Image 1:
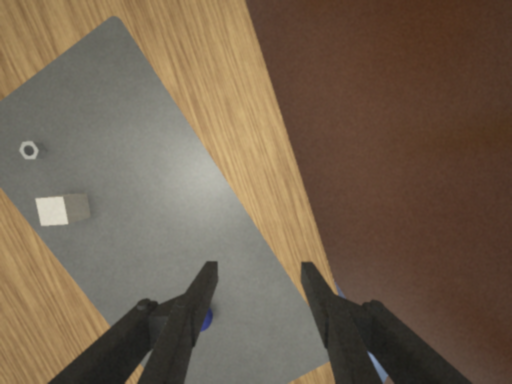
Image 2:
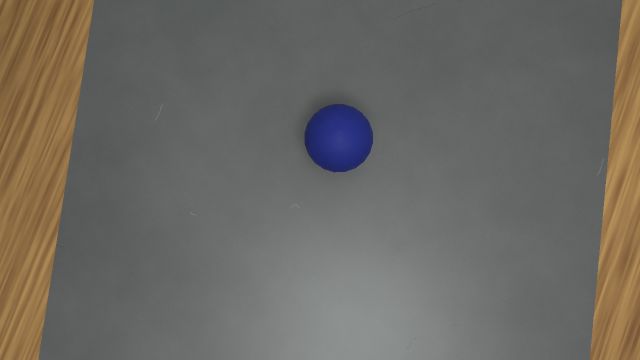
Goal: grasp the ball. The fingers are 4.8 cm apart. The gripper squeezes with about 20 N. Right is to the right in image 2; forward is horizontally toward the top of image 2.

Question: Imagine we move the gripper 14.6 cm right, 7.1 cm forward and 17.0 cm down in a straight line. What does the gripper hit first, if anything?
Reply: Nothing
